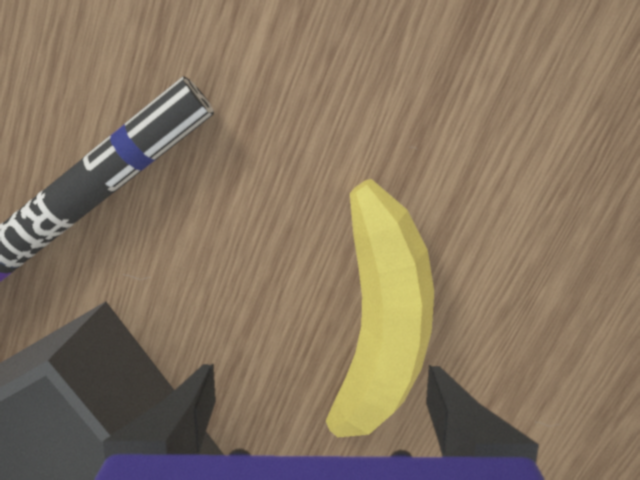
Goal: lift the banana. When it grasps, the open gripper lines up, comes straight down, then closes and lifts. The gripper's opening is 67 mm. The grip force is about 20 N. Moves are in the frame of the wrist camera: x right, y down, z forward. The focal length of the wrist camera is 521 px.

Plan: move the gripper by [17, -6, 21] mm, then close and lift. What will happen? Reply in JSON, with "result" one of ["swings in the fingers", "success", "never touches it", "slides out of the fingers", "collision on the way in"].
{"result": "never touches it"}
